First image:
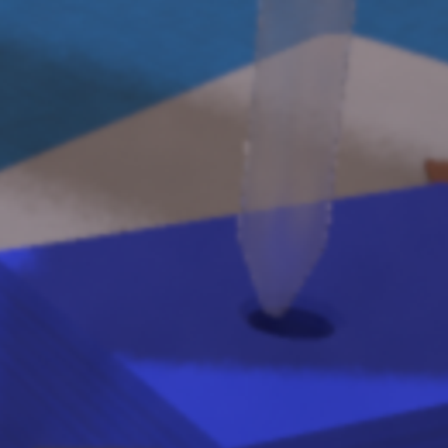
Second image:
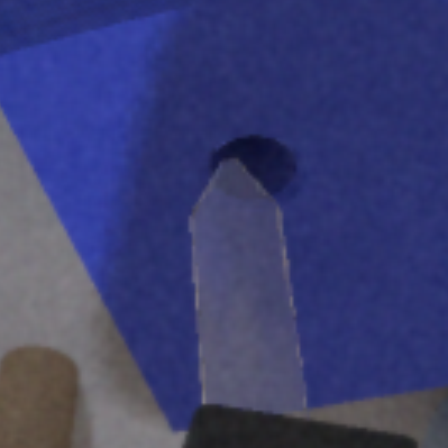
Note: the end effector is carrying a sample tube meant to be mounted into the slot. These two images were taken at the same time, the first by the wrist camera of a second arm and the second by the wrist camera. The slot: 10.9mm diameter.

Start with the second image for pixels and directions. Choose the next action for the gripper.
Shift the sample tube 3 mm to the right and 4 mm further from the camera. Then push it straight in.
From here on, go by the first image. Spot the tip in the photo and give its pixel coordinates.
(274, 310)
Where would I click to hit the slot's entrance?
(291, 316)
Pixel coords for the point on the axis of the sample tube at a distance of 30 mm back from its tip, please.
(299, 74)
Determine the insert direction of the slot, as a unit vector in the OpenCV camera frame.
[-0.01, 0.89, 0.45]
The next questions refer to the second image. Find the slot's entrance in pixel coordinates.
(252, 175)
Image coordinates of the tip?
(230, 166)
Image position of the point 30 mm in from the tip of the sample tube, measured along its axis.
(250, 358)
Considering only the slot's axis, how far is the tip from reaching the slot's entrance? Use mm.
2 mm
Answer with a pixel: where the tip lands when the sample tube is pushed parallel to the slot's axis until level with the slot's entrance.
(229, 154)
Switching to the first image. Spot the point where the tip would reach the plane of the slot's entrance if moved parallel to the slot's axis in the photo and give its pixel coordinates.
(271, 327)
